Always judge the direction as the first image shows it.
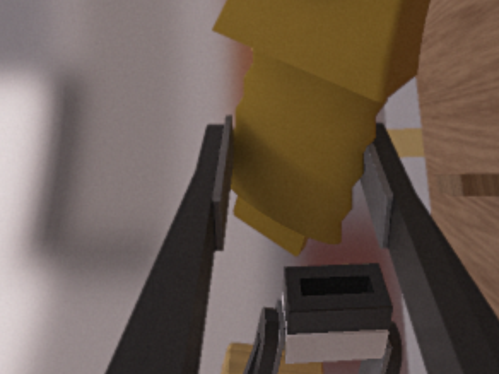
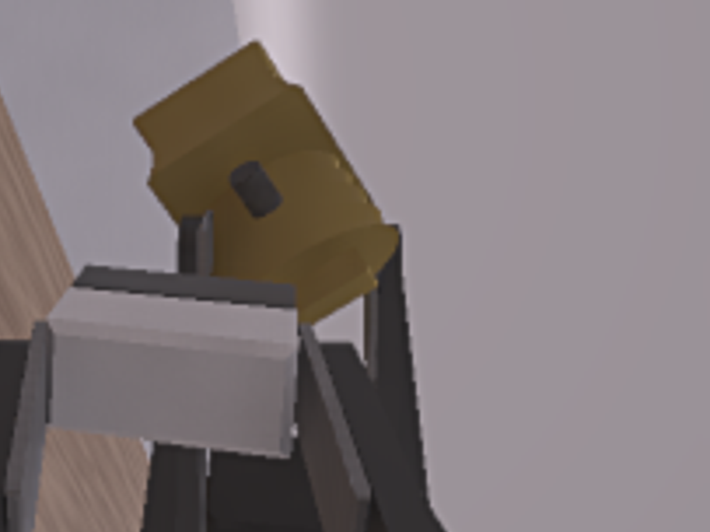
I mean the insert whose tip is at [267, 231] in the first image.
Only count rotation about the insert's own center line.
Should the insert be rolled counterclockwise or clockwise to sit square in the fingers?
counterclockwise
